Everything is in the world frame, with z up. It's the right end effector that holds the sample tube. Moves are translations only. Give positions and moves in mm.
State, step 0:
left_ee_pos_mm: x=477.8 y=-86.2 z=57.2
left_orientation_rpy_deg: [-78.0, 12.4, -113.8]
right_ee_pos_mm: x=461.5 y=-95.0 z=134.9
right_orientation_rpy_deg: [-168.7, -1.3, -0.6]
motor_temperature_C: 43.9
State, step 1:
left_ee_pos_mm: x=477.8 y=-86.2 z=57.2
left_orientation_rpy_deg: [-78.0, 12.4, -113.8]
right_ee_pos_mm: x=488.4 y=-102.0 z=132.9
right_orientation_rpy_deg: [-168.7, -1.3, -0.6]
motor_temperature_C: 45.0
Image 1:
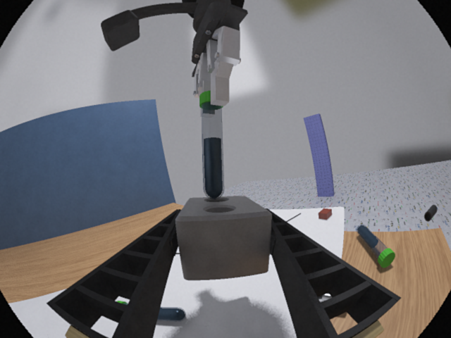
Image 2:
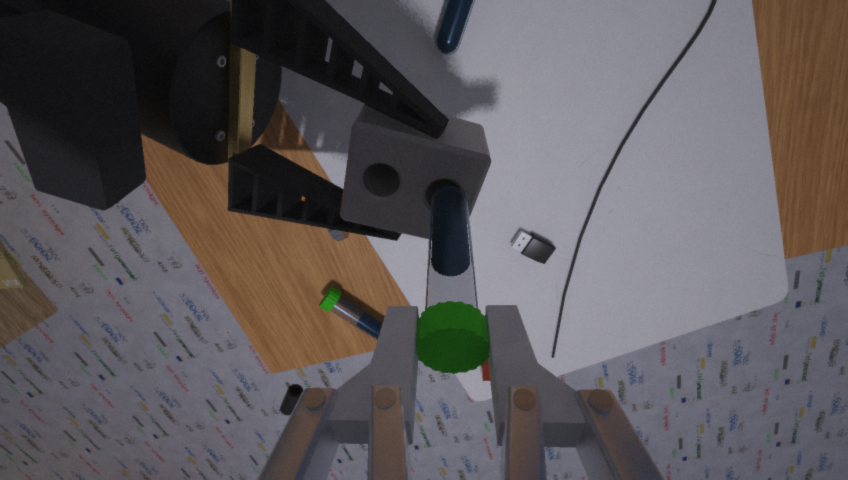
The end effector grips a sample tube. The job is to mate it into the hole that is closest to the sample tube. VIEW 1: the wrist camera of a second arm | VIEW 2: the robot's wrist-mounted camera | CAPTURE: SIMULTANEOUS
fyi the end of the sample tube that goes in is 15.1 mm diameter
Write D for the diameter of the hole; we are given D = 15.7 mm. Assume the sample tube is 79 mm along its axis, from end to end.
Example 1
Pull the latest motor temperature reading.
45.0 C
